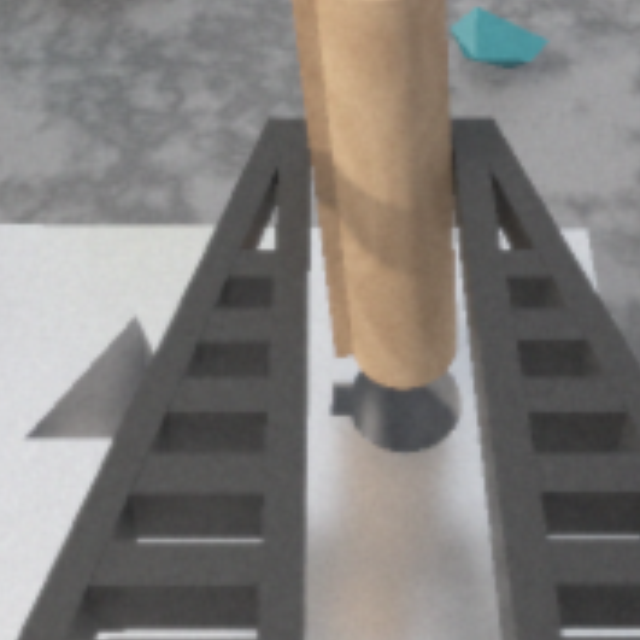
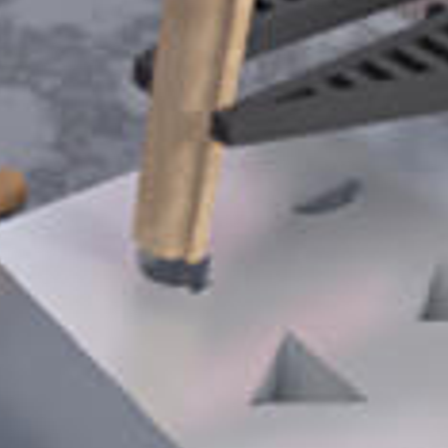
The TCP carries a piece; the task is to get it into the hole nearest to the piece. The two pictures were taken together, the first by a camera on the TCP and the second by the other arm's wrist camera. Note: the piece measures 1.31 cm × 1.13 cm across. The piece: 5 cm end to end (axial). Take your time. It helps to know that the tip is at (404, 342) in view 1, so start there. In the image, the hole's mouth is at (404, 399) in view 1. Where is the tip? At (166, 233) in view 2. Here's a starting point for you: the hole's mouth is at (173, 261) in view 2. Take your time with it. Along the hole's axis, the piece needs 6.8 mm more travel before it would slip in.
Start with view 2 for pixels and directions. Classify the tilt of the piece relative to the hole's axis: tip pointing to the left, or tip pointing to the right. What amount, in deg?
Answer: 1.4 deg left

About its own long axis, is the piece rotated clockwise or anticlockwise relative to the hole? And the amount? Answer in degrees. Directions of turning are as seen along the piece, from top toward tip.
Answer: 2.6 deg anticlockwise

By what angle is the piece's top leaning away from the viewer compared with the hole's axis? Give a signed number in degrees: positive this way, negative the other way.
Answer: -2.4

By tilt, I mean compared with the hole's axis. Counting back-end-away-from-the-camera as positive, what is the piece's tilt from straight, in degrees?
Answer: -2.4 degrees

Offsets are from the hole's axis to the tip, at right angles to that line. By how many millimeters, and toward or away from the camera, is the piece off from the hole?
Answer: 1.5 mm toward the camera.

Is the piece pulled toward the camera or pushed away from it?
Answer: pulled

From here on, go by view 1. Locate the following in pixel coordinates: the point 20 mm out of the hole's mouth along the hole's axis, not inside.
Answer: (405, 276)

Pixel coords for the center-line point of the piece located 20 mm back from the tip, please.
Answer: (395, 209)

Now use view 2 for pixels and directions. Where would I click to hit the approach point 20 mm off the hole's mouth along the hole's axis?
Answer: (186, 162)

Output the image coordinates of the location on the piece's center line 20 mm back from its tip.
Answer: (182, 134)

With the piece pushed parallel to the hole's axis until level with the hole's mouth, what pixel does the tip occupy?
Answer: (162, 266)

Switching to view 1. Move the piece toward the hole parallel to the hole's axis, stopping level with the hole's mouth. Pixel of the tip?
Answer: (404, 381)

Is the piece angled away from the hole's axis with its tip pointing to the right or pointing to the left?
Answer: right
